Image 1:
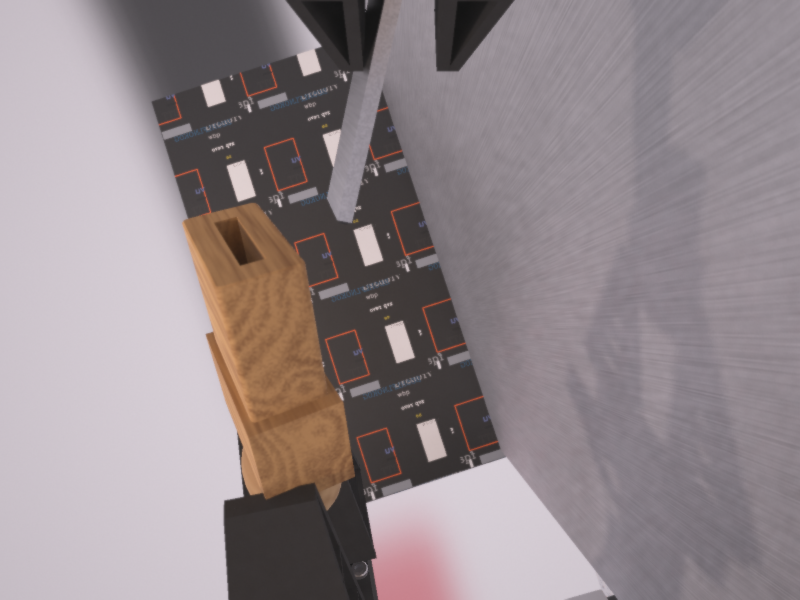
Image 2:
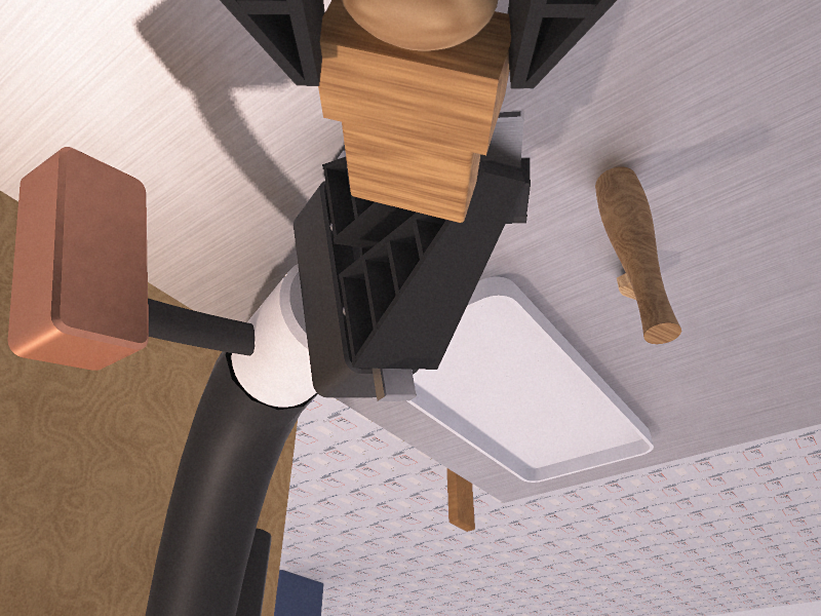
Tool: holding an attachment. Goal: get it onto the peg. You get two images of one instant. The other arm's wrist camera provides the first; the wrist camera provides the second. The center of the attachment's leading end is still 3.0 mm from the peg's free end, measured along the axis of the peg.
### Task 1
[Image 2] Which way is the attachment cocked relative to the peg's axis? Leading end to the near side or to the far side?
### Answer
Near side
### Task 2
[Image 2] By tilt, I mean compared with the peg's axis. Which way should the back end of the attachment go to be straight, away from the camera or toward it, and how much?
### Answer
Toward the camera, 18 degrees.
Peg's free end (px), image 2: [488, 115]
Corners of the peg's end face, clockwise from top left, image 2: [457, 115], [520, 111], [520, 116], [457, 120]
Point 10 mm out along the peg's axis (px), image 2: [487, 95]
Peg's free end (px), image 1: [337, 213]
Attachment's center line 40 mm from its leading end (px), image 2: [416, 39]
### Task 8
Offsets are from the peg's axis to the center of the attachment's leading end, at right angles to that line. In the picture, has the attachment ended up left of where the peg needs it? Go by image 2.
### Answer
Yes
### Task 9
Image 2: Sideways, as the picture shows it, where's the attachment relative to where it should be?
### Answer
Too far left
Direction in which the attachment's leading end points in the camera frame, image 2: [0.00, 0.46, 0.89]
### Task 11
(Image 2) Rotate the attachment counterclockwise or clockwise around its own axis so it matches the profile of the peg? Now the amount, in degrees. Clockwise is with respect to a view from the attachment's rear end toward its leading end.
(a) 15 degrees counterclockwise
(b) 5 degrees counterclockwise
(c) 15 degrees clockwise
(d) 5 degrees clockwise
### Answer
a
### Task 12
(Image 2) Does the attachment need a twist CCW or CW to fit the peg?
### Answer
It needs a 15° twist CCW.
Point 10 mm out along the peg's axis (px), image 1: [327, 263]
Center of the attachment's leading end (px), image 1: [238, 239]
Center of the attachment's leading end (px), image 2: [414, 187]
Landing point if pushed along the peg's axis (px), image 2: [415, 191]
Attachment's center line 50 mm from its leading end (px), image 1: [291, 464]
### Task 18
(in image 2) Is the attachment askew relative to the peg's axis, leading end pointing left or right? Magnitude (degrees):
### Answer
Left, 12 degrees
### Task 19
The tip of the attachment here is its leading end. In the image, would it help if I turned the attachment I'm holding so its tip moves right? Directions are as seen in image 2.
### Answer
Yes
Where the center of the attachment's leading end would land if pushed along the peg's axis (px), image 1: [241, 221]
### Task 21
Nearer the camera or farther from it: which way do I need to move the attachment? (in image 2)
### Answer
Farther from it.
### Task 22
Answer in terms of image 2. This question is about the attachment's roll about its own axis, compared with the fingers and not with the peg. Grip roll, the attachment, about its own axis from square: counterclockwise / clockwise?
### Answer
Clockwise
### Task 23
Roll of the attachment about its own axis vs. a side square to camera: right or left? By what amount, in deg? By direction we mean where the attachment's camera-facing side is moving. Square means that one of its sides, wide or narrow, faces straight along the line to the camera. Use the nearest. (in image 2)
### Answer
Left, 16 degrees
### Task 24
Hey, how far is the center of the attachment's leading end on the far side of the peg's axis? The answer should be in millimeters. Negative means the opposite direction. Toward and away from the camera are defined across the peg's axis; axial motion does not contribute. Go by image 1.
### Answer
-19
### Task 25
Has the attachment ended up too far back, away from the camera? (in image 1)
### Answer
No
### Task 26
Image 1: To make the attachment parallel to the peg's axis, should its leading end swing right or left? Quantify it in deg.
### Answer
Right, 19 degrees
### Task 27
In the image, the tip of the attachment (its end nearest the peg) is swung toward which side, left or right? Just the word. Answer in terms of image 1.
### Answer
left
